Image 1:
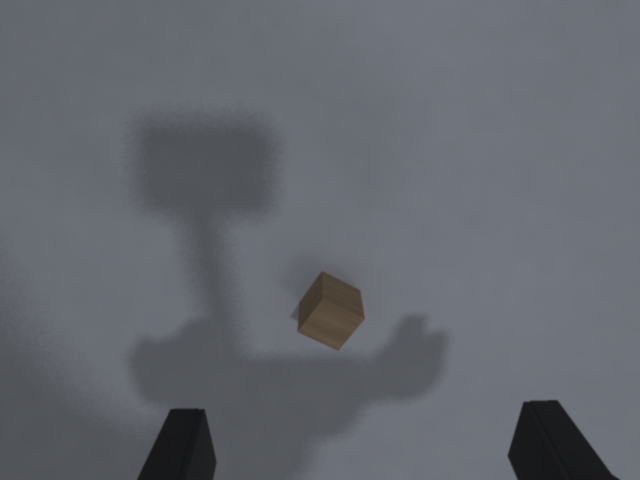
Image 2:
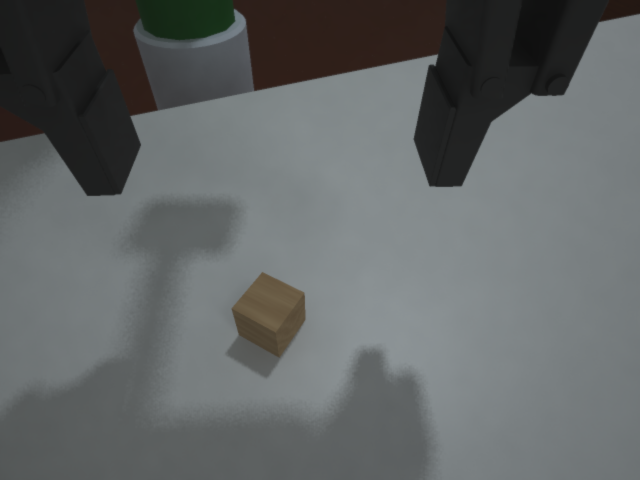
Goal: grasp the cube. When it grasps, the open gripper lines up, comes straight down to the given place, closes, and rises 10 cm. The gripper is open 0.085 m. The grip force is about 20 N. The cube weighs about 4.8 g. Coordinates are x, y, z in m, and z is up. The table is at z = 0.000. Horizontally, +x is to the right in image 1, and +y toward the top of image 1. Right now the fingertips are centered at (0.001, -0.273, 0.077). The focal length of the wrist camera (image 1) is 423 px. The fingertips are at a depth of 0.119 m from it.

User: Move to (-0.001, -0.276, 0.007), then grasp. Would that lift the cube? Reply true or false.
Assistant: true
